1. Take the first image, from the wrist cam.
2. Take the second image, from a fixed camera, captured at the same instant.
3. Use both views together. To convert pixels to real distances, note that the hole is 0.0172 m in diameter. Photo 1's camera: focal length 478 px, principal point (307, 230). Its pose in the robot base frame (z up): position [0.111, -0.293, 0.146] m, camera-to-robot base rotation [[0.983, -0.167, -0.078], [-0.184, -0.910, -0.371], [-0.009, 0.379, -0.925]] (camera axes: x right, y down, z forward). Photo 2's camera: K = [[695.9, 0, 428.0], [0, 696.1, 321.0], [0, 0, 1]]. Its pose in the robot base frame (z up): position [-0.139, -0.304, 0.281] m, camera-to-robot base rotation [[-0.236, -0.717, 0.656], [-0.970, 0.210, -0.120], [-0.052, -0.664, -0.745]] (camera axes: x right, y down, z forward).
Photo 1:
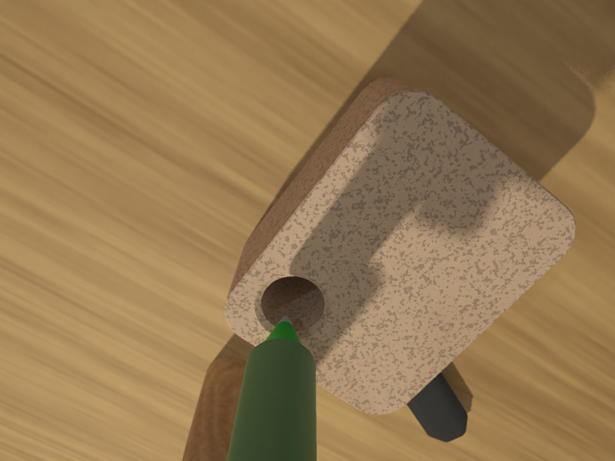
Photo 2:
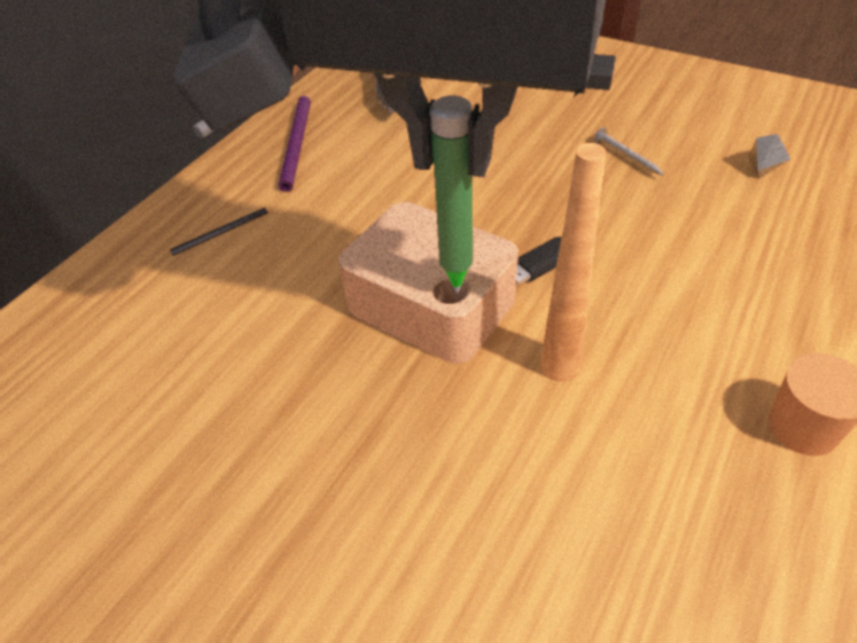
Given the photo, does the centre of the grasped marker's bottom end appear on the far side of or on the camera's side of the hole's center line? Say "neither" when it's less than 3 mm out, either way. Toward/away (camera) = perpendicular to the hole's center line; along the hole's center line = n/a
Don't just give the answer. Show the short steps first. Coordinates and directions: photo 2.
Photo 2: leading end at (456, 291), hole at (450, 289)
Photo 1: leading end at (285, 318), hole at (292, 307)
Let g be the gap along the axis, d the offset away from photo 2's camera, and s the offset to the right in photo 2
s ≈ 3.3 mm
In photo 2 it looks -1.2 mm out along the axis: 0.7 g + 0.72 d - 0.01 s = -1.2
In photo 1 it looks -1.7 mm across the axis (right is positive): 1.0 d + 0.02 s = -1.7
Solving: g = 0.1 mm, d = -1.8 mm
Answer: neither

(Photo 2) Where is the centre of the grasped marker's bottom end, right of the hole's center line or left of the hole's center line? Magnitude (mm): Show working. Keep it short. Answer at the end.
Leading end at (456, 291), hole at (450, 289)
Gap along the axis ≈ 0.1 mm
Pushed straight in, it lands at (456, 291)
Its miss has a component of 6.8 px right
Scale that way ≈ 2.04 px/mm
Offset = 6.8 / 2.04 = 3.3 mm
Answer: 3.3 mm right

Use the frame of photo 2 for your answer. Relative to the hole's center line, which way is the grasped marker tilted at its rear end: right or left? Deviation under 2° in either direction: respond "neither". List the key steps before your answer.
Leading end at (456, 291)
50 mm back along its center line: (454, 211)
If it were straight, that would be at (454, 211)
The difference has a component of 0.0 px left
At about 2.3 px/mm, that's 0.0 / 2.3 = 0.0 mm
Its rear end leans asin(0.0 / 50) = 0° that way
Answer: neither
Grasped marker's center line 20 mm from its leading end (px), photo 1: (281, 365)
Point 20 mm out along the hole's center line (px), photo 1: (289, 353)
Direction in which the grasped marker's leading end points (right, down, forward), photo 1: [0.01, -0.38, 0.93]
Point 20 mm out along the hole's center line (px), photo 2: (448, 259)
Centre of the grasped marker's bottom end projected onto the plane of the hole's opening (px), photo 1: (285, 318)

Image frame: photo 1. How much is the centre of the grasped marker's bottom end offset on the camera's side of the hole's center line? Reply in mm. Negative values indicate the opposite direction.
-3.4

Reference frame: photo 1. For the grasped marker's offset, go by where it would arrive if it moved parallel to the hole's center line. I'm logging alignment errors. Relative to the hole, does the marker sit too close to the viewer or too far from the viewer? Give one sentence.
It sits too far from the viewer.
